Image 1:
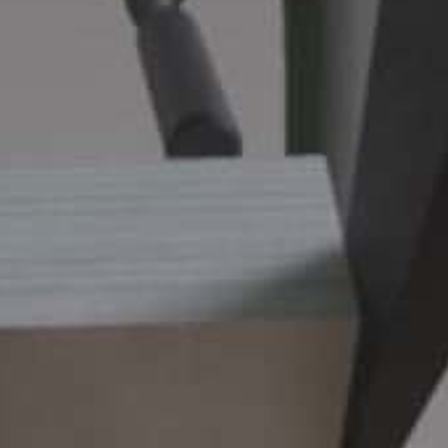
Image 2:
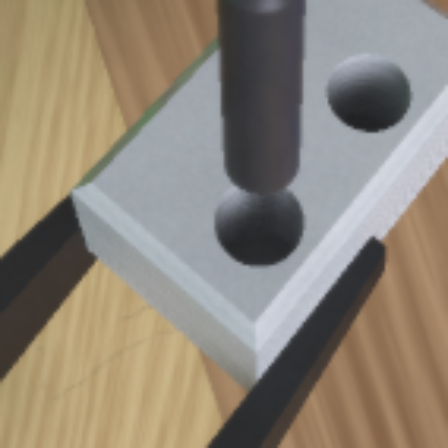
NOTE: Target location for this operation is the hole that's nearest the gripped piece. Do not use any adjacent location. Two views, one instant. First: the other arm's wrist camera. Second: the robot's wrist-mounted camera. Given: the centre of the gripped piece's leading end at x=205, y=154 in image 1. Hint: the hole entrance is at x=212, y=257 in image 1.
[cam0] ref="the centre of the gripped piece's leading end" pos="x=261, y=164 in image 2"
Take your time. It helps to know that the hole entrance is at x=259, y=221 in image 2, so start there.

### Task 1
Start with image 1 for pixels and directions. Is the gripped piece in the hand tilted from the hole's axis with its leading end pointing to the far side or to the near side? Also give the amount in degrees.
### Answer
5.3 degrees to the near side
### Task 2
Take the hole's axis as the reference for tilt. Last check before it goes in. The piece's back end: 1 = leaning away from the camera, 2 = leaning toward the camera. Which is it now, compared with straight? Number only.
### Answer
1
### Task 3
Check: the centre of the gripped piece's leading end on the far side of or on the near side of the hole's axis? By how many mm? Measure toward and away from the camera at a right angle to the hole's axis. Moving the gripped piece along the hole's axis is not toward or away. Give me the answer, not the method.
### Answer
0.1 mm to the far side
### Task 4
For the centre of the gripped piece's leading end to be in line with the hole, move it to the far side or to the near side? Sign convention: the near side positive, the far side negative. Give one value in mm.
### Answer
0.1
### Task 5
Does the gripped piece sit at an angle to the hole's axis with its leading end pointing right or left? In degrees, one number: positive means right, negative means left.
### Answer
5.9
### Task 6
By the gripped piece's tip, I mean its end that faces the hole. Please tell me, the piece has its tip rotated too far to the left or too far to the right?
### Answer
Too far to the right.
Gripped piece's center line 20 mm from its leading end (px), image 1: x=182, y=82
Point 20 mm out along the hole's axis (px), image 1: x=202, y=147
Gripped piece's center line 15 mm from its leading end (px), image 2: x=261, y=89
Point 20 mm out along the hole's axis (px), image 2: x=259, y=158
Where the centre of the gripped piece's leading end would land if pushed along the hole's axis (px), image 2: x=261, y=223
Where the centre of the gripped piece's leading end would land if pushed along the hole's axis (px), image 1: x=215, y=257
